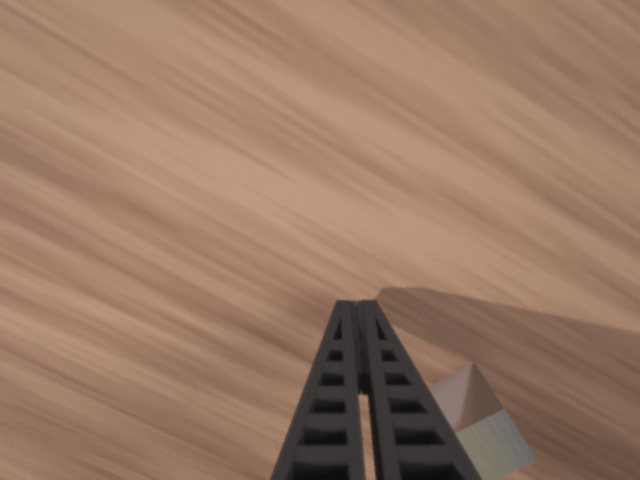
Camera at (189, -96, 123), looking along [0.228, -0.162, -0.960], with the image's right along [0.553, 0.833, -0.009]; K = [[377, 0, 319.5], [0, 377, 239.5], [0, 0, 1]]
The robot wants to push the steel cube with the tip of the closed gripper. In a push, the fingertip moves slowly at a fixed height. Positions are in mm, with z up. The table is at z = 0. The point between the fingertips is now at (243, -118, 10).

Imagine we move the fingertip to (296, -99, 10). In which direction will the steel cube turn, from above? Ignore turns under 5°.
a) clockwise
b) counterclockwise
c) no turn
a
